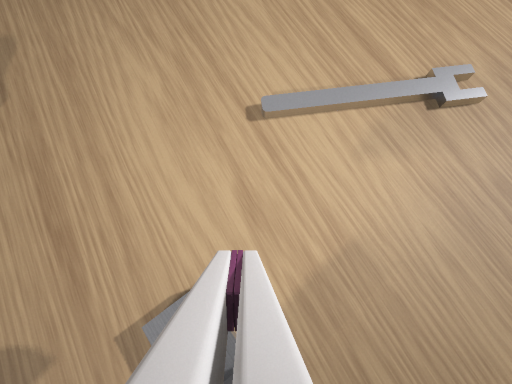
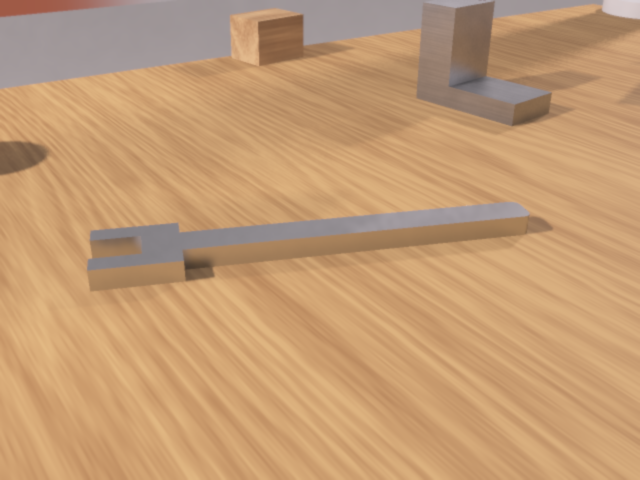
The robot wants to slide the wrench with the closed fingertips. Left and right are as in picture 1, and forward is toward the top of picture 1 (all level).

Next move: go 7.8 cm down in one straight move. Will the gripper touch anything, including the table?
Yes
